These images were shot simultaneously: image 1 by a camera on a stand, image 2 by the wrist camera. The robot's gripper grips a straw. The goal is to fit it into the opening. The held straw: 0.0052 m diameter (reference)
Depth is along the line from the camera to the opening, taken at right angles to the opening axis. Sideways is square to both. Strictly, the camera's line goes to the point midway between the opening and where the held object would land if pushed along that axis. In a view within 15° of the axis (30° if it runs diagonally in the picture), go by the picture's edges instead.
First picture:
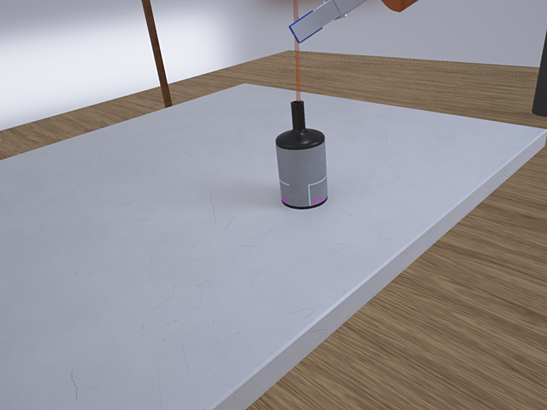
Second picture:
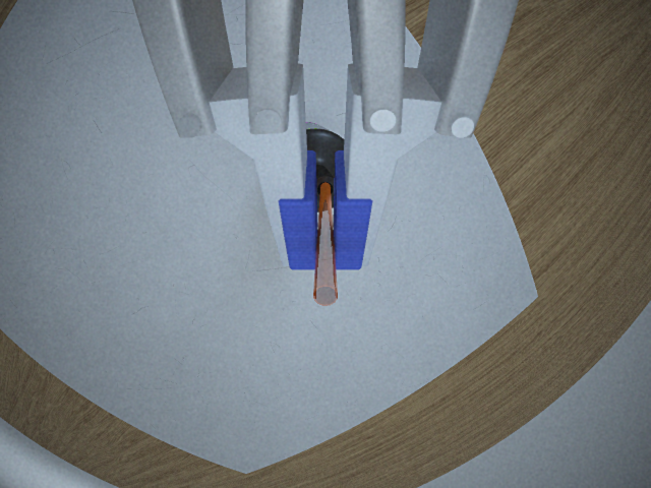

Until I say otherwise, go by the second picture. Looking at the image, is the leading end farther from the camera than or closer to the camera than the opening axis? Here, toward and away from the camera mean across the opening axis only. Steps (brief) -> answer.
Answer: The second picture: leading end at (325, 187), opening at (325, 189)
The first picture: leading end at (298, 101), opening at (297, 102)
Let g be the gap along the axis, d the offset away from the second picture's camera, and s the offset to the right in the second picture
s ≈ 0.7 mm
In the second picture it looks -1.1 mm out along the axis: 0.32 g + 0.95 d - 0.01 s = -1.1
In the first picture it looks 0.6 mm out along the axis: 0.96 g - 0.15 d - 0.22 s = 0.6
Solving: g = 0.6 mm, d = -1.3 mm
Answer: Closer
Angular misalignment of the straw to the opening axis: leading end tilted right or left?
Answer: Right
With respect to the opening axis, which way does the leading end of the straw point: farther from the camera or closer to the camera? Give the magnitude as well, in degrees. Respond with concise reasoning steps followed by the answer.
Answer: Leading end at (325, 187)
50 mm back along its center line: (325, 215)
If it were straight, that would be at (345, 222)
The difference has a component of 15.4 px closer to the camera
At about 2.4 px/mm, that's 15.4 / 2.4 = 6.4 mm
Its rear end leans asin(6.4 / 50) = 7° that way, so its leading end points farther from the camera
Answer: Farther, 7°
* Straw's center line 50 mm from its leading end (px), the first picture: (297, 55)
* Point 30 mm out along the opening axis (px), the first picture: (295, 75)
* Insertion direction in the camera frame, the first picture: [0.10, 0.87, 0.48]
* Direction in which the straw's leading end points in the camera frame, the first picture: [0.05, 0.94, 0.33]
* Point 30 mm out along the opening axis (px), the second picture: (335, 208)
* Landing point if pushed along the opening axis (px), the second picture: (325, 187)
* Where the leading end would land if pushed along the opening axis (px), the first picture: (298, 102)
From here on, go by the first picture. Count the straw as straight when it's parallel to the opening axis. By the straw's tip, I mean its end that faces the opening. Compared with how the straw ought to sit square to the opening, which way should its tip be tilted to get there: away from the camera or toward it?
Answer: Away from the camera
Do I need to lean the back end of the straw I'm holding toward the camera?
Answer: Yes.
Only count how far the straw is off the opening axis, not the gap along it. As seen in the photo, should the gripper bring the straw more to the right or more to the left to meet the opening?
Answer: It should bring it more to the left.
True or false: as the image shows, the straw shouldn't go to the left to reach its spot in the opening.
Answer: False
